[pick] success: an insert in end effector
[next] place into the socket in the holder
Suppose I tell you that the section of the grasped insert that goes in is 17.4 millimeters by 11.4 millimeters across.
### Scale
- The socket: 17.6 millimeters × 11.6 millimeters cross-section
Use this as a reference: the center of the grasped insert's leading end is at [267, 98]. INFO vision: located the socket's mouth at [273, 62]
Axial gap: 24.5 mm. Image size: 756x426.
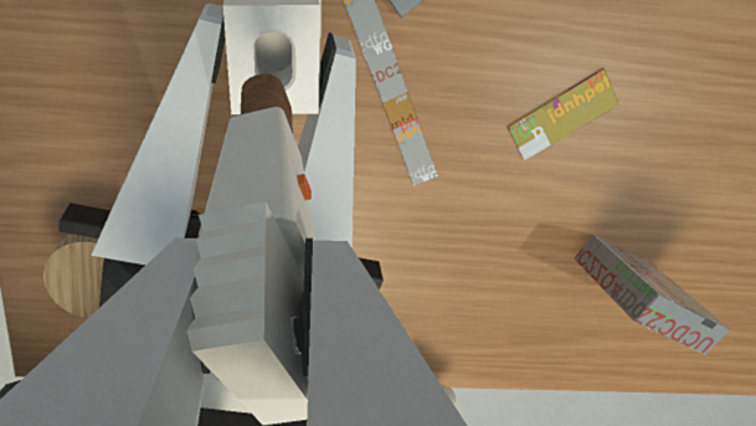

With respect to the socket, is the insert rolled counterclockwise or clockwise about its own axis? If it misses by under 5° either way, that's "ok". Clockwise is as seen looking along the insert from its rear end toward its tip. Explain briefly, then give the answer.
Across its tip, its midline runs from [248, 103] to [286, 94]
Matched to the socket, that would run from [247, 99] to [287, 98]
So it's rolled about 16° counterclockwise
Answer: Counterclockwise

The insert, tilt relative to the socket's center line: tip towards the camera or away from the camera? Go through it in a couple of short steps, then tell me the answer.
If it were straight, the insert would be seen about 23° from end-on
It's seen about 40° from end-on
Its rear end leans 40 - 23 = 17° away from the camera, so its tip points towards the camera
Answer: Towards

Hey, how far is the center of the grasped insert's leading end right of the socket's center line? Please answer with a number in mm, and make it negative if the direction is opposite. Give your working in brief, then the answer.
Tip at [267, 98], socket at [273, 62]
Gap along the axis ≈ 24.5 mm
Pushed straight in, it lands at [268, 66]
Its miss has a component of 4.4 px left
Scale that way ≈ 3.31 px/mm
Offset = 4.4 / 3.31 = 1.3 mm
Answer: -1.3

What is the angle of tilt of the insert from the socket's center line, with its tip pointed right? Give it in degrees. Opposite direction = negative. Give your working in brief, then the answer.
Tip at [267, 98]
50 mm back along its center line: [265, 249]
If it were straight, that would be at [262, 200]
The difference has a component of 4.9 px right
At about 4.83 px/mm, that's 4.9 / 4.83 = 1.0 mm
Its rear end leans asin(1.0 / 50) = 1° that way, so its tip points left
Answer: -1

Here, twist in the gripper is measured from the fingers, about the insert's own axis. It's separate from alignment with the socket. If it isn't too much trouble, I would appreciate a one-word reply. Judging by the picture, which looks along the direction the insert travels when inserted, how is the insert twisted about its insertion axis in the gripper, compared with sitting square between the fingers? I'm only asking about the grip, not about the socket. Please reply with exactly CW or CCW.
CCW

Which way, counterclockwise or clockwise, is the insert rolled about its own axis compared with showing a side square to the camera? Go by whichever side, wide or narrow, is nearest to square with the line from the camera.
Counterclockwise

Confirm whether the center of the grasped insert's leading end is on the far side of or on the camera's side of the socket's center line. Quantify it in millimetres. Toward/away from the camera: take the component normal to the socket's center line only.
1.2 mm to the far side

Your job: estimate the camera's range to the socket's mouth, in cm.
18.3 cm

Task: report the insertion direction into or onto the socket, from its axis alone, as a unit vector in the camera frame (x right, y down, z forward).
[-0.04, -0.58, 0.81]

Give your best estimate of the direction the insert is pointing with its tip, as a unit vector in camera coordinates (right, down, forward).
[-0.03, -0.79, 0.62]
